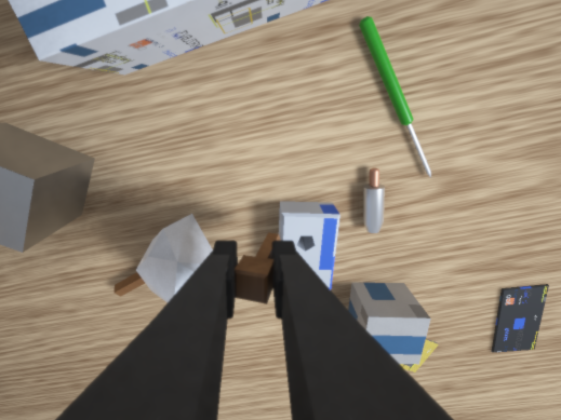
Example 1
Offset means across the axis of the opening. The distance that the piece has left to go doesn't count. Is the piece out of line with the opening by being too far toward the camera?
Yes
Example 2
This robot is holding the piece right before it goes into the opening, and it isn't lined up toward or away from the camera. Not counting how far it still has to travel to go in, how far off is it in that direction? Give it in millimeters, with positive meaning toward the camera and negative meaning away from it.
+11.4 mm
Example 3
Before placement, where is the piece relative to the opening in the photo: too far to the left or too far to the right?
It's too far to the left.
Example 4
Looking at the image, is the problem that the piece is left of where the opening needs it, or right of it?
It's left of it.
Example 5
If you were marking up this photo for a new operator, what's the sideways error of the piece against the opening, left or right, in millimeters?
Left, 18.2 mm
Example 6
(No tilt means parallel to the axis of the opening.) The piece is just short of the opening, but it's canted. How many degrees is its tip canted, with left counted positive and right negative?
-13°
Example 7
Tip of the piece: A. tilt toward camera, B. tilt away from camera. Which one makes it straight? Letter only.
A
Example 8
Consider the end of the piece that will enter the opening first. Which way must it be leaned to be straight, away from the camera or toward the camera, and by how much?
Toward the camera, 4°
